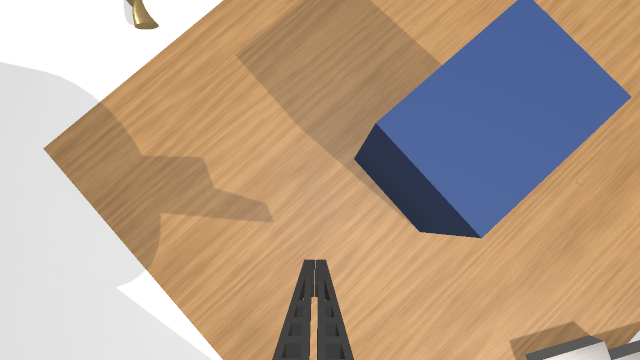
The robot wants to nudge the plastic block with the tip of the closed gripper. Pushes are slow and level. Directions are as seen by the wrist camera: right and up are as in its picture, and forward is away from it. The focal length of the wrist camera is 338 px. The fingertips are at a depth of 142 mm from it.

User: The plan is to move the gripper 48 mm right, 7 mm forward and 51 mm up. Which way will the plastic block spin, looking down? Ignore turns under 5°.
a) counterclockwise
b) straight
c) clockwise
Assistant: c

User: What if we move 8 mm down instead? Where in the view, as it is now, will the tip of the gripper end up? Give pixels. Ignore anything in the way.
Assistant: (315, 285)

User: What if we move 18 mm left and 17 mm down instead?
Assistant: (272, 307)

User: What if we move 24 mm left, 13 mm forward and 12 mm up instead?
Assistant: (262, 231)

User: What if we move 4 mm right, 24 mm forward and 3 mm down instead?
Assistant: (324, 260)
